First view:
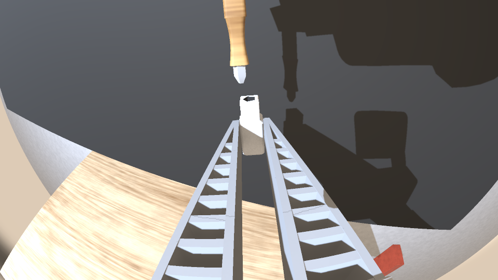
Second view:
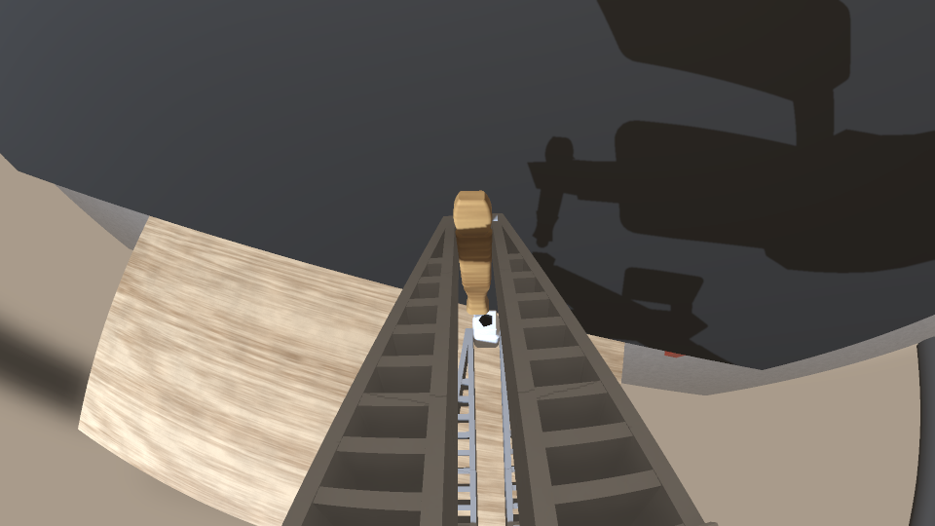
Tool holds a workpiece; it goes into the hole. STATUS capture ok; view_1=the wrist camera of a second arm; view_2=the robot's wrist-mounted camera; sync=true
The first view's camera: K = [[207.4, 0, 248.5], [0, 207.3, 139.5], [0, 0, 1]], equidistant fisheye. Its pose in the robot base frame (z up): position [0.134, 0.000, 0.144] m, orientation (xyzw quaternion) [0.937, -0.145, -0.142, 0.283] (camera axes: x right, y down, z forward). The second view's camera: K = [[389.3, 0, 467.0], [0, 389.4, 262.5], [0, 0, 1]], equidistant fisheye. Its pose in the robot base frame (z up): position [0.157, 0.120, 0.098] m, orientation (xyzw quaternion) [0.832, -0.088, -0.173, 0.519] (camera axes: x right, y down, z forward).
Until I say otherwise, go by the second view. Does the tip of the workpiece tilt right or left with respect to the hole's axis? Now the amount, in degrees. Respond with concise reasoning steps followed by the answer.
Tip at [478, 313]
50 mm back along its center line: [475, 256]
If it were straight, that would be at [473, 264]
The difference has a component of 2.1 px right
At about 3.42 px/mm, that's 2.1 / 3.42 = 0.6 mm
Its back end leans asin(0.6 / 50) = 1° that way, so its tip points left
Answer: Left, 1°

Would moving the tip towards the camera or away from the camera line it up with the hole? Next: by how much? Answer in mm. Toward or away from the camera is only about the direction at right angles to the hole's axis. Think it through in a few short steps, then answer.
The second view: tip at [478, 313], hole at [486, 320]
The first view: tip at [241, 82], hole at [249, 98]
Let g be the gap along the axis, d the offset away from the second view's camera, and s the offset to the right in the second view
s ≈ -3.1 mm
In the second view it looks 2.8 mm out along the axis: 0.27 g + 0.96 d + 0.03 s = 2.8
In the first view it looks 8.0 mm out along the axis: 0.91 g + 0.41 d + 0.01 s = 8.0
Solving: g = 8.6 mm, d = 0.6 mm
Answer: Towards, 0.6 mm

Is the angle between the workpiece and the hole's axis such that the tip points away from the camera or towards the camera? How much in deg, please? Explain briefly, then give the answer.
Tip at [478, 313]
50 mm back along its center line: [475, 256]
If it were straight, that would be at [473, 264]
The difference has a component of 8.5 px away from the camera
At about 3.12 px/mm, that's 8.5 / 3.12 = 2.7 mm
Its back end leans asin(2.7 / 50) = 3° that way, so its tip points towards the camera
Answer: Towards, 3°

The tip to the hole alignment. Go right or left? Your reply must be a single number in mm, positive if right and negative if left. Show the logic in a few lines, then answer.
Tip at [478, 313], hole at [486, 320]
Gap along the axis ≈ 8.6 mm
Pushed straight in, it lands at [478, 319]
Its miss has a component of 7.2 px left
Scale that way ≈ 2.32 px/mm
Offset = 7.2 / 2.32 = 3.1 mm
Answer: 3.1
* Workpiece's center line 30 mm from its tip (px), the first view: [235, 20]
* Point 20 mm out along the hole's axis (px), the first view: [245, 59]
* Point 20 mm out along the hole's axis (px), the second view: [485, 306]
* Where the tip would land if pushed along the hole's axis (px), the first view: [243, 98]

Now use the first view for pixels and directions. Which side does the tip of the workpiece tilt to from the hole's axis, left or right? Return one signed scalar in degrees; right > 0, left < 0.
-1
